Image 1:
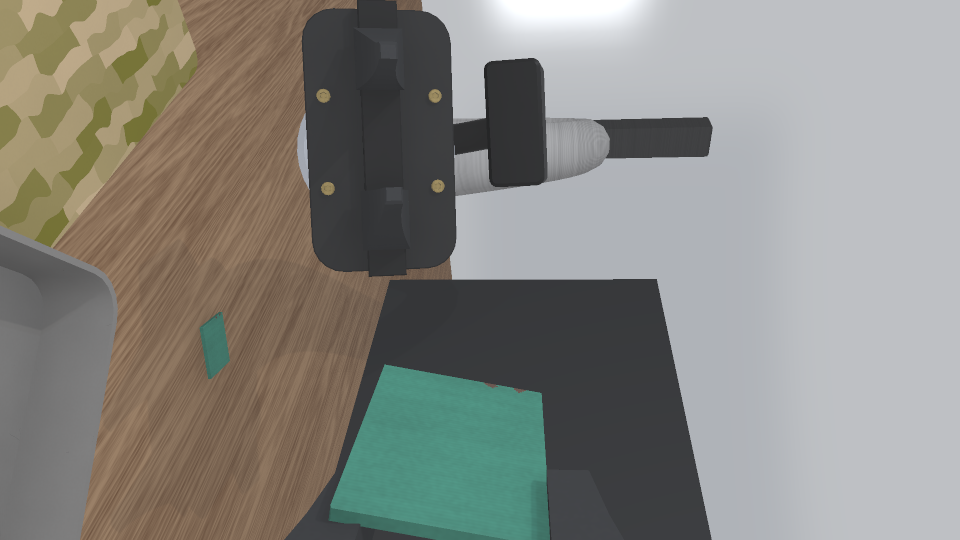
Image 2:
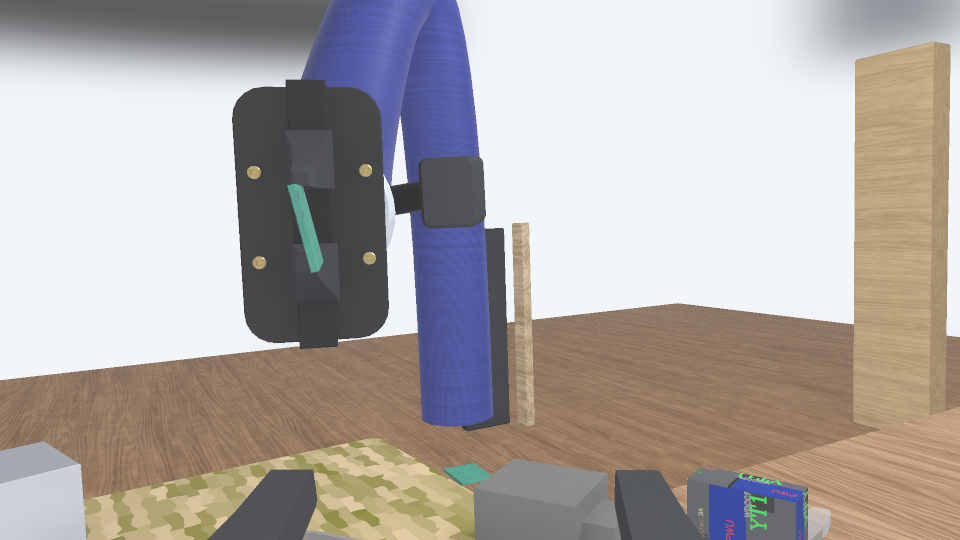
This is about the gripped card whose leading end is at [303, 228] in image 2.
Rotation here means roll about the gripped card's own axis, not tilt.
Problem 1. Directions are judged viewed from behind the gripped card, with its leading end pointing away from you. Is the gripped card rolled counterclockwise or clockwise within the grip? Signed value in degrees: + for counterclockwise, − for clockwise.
-12

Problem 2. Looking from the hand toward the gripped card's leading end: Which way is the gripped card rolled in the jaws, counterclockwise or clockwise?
clockwise

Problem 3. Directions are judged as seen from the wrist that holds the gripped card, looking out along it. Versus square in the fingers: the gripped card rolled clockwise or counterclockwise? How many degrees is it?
clockwise, 12 deg

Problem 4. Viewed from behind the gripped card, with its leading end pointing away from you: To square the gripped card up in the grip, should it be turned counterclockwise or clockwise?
counterclockwise
